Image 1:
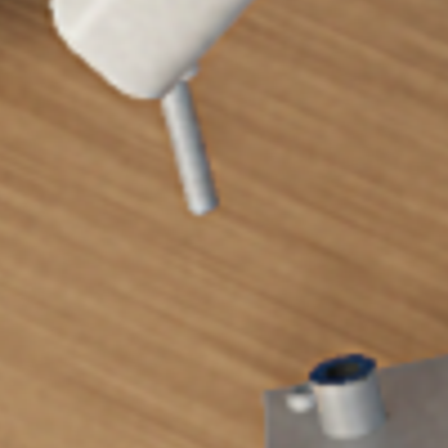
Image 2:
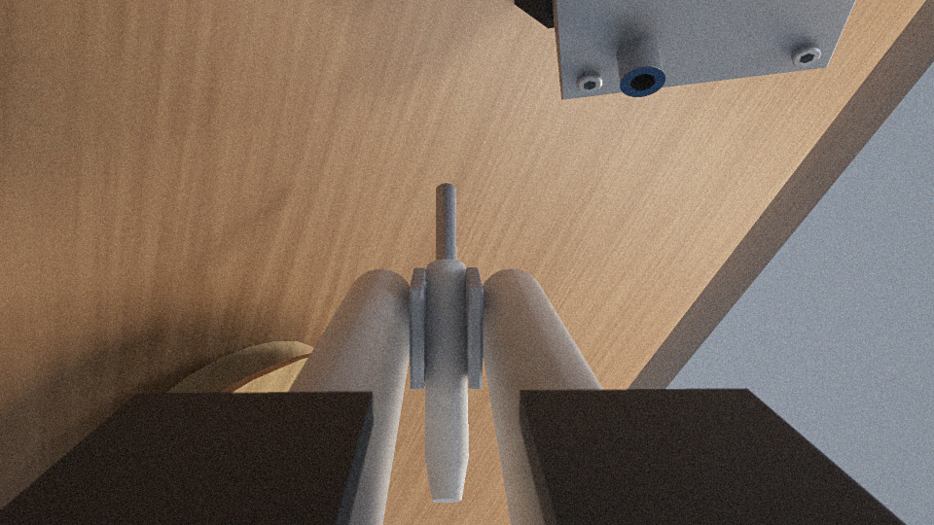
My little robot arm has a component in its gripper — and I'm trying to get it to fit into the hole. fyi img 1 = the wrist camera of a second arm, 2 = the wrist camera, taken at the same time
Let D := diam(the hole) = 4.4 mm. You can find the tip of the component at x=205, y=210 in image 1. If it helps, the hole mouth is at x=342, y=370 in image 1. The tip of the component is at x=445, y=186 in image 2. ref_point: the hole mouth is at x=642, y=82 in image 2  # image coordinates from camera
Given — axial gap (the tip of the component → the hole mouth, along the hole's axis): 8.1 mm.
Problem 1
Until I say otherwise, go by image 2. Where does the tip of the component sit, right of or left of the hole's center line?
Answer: Left
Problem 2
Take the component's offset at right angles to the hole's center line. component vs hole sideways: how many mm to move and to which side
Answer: 38 mm, right
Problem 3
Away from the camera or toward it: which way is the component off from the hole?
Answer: away
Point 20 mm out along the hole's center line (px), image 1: x=304, y=211
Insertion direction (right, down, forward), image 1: [0.15, 0.82, 0.55]
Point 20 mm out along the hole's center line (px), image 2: x=658, y=176
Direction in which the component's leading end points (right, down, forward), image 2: [-0.02, -0.90, 0.44]
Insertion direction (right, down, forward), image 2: [-0.02, -0.90, 0.44]
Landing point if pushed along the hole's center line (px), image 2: x=445, y=153
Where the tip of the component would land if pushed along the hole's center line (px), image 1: x=220, y=268
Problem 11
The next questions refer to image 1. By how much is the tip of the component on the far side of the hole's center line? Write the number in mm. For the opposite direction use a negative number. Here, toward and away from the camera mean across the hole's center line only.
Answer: +40
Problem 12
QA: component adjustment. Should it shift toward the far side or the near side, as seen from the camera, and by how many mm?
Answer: Near side, 40 mm
